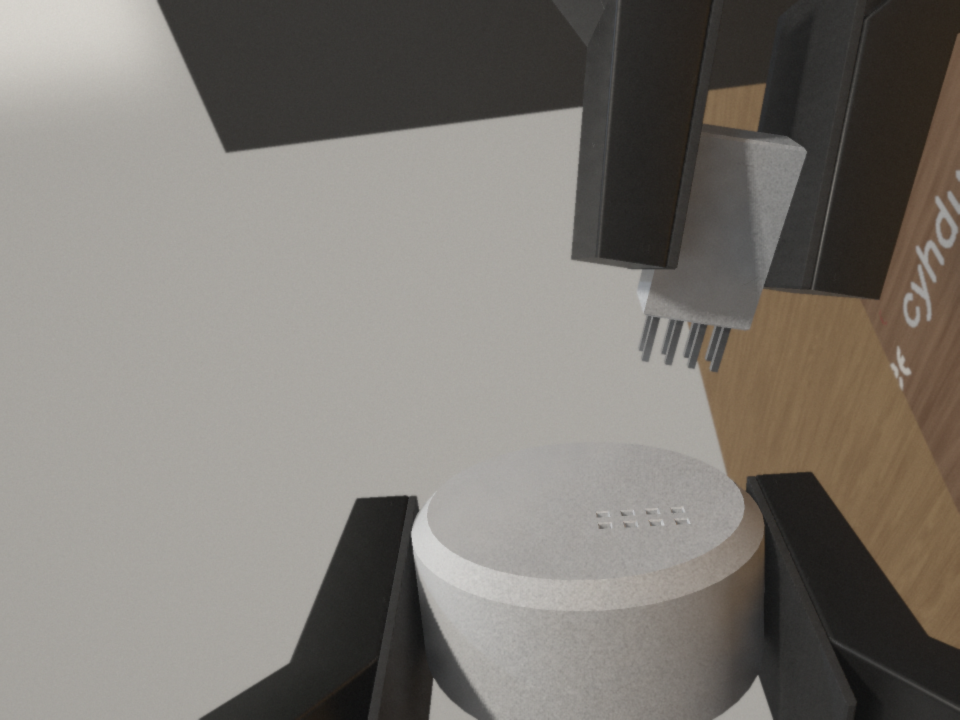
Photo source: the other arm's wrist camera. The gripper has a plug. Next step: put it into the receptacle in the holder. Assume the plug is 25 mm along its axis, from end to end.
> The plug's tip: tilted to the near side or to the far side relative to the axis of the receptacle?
far side
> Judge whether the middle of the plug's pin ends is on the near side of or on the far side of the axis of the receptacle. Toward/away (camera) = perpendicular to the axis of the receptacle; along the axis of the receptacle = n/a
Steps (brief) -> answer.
Tip at (677, 360), receptacle at (641, 517)
Gap along the axis ≈ 13.1 mm
Pushed straight in, it lands at (680, 469)
Its miss has a component of 47.7 px to the far side
Scale that way ≈ 3.91 px/mm
Offset = 47.7 / 3.91 = 12.2 mm
=> far side
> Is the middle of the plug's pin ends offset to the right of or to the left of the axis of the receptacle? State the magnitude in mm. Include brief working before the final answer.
Tip at (677, 360), receptacle at (641, 517)
Gap along the axis ≈ 13.1 mm
Pushed straight in, it lands at (680, 469)
Its miss has a component of 39.8 px right
Scale that way ≈ 9.48 px/mm
Offset = 39.8 / 9.48 = 4.2 mm
=> 4.2 mm right
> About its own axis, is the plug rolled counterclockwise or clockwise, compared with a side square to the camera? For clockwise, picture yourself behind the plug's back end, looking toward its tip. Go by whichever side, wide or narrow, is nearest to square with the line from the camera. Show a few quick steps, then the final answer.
Across its tip, its midline runs from (639, 354) to (714, 365)
Square to the camera, that would run from (640, 350) to (715, 370)
So it's rolled about 16° counterclockwise
=> counterclockwise
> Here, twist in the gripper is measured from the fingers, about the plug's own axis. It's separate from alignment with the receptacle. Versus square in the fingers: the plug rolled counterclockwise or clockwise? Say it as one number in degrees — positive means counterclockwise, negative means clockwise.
0
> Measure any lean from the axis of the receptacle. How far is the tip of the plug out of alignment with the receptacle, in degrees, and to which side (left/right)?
15 degrees, left
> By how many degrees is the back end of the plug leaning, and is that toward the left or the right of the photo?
15°, toward the right.
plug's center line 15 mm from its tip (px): (713, 230)
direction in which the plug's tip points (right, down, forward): [-0.14, 0.88, 0.45]
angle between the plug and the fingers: 20 degrees
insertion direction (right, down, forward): [0.09, 0.96, 0.25]
